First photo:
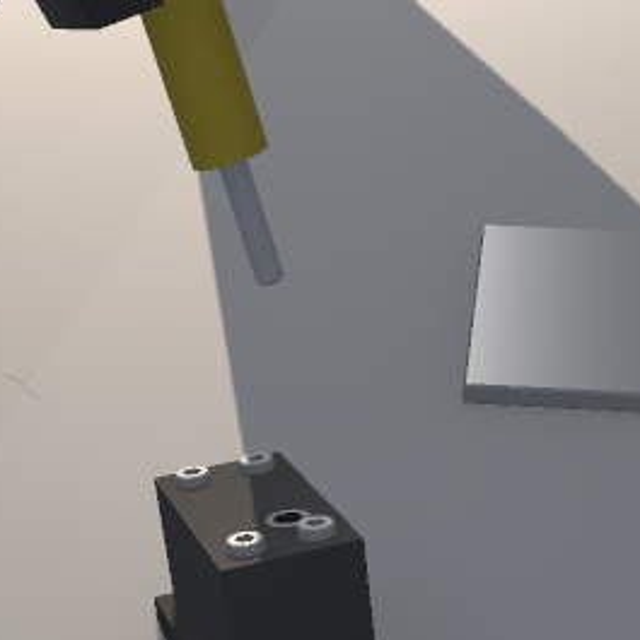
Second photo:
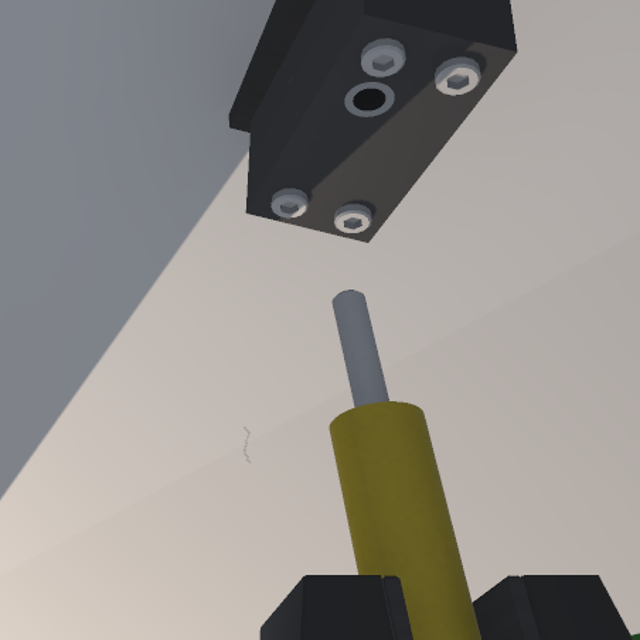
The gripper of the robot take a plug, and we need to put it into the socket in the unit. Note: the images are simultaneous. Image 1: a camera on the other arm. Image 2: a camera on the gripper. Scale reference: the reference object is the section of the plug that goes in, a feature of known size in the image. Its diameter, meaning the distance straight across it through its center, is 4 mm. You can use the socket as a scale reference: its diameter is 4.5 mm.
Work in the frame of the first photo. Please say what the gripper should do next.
Tilt the plug's tail end 10.7° right and 2.3° to the far side, pivoting on its leading end. Shift the plug 2 mm left and 3 mm to the near side. Then push it straight in.
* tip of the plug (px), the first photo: (271, 281)
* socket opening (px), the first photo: (287, 518)
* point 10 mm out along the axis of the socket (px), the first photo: (279, 454)
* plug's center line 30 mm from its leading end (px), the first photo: (201, 67)
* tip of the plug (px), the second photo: (347, 295)
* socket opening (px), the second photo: (369, 99)
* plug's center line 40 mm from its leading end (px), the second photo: (417, 605)
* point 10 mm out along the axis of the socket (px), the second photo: (370, 150)
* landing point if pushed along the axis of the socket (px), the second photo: (345, 105)
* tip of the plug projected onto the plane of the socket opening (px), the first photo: (300, 510)
